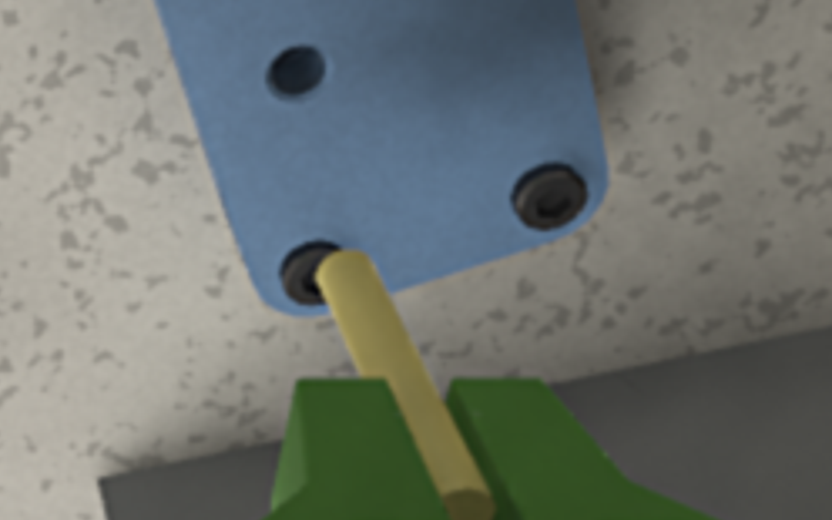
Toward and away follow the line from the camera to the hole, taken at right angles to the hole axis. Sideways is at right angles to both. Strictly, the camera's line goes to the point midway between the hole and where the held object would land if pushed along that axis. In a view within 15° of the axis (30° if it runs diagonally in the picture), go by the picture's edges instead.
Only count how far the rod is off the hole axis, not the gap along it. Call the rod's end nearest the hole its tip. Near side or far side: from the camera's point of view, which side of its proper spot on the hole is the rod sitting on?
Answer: Far side
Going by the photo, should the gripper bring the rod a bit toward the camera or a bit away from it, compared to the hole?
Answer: A bit toward the camera, 6.5 mm.
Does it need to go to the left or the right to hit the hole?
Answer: right
